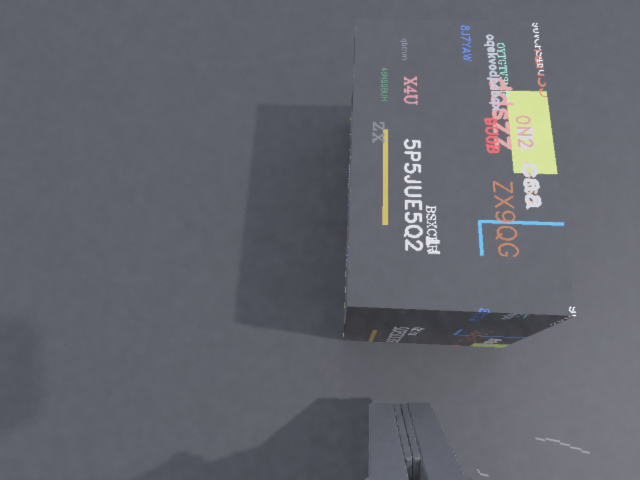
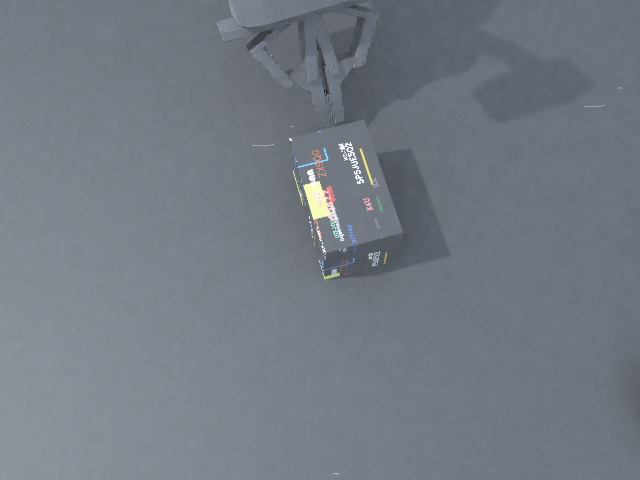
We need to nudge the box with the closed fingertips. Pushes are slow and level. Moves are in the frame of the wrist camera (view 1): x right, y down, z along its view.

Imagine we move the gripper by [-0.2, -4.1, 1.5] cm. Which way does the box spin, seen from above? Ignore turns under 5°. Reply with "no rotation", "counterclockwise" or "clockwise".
clockwise

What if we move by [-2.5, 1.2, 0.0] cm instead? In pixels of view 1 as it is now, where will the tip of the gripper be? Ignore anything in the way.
[293, 471]
